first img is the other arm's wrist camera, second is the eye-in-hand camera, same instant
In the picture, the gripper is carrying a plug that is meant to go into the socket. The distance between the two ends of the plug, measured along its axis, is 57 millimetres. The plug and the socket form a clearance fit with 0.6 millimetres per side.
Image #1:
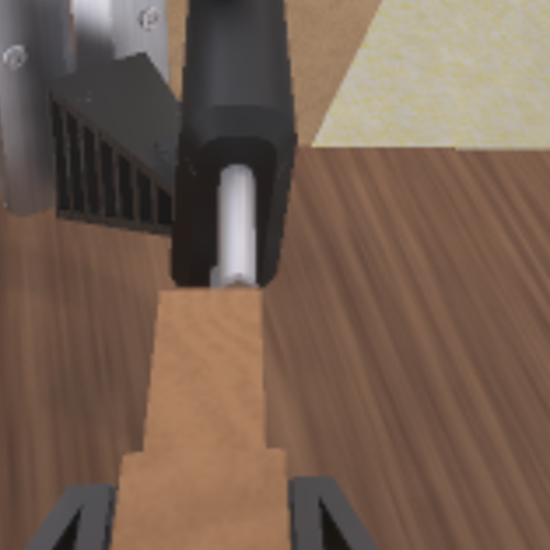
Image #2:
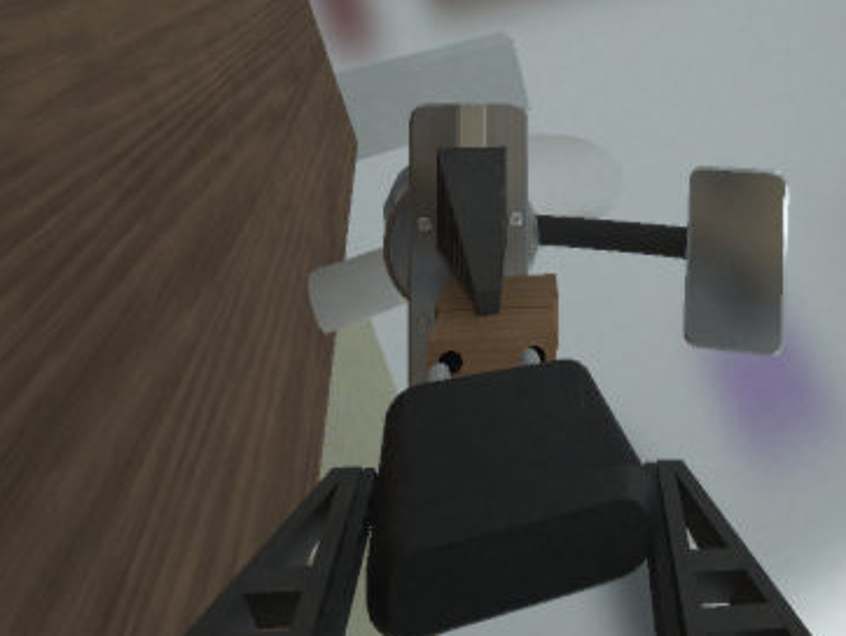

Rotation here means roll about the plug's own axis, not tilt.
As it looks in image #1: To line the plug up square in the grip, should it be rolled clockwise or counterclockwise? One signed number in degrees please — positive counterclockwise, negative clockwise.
5

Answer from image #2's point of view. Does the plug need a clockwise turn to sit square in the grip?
Yes

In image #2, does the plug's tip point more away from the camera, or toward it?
Away

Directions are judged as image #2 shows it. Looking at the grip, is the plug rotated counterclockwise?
Yes
